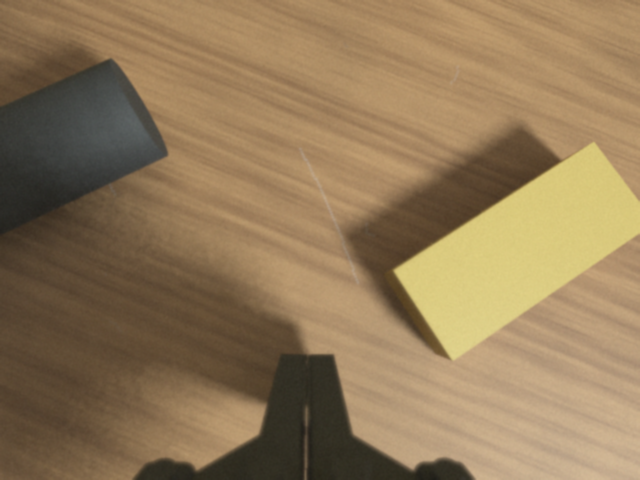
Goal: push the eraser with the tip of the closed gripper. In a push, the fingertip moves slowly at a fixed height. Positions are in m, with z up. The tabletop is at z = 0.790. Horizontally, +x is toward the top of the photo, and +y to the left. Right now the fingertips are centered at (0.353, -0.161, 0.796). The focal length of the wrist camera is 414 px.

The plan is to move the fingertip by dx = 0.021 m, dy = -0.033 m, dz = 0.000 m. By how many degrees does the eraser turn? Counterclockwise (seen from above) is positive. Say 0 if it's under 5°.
0

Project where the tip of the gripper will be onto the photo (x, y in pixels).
(442, 296)
